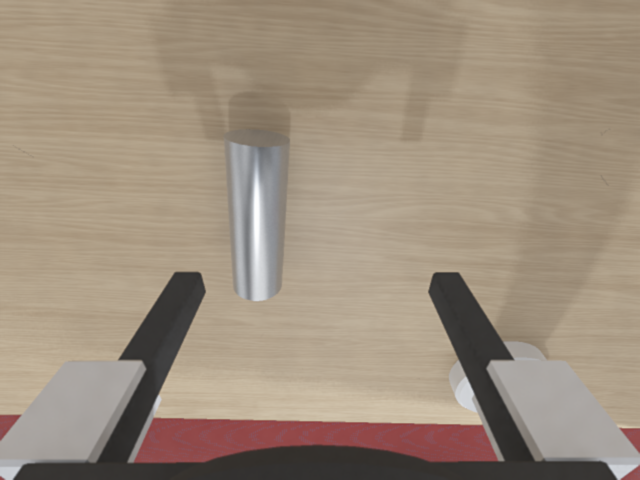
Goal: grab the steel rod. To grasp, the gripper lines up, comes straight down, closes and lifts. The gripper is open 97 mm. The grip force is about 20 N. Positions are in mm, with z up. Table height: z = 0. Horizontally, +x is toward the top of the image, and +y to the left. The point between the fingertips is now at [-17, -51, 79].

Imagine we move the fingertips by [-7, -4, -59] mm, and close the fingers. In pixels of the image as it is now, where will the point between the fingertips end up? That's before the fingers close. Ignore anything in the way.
[323, 227]

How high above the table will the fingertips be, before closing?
20 mm

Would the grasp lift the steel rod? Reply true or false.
false

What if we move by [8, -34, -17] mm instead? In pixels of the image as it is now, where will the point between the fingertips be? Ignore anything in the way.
[390, 244]

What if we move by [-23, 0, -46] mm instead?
[317, 260]

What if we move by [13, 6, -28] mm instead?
[304, 222]

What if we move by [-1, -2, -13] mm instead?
[320, 265]
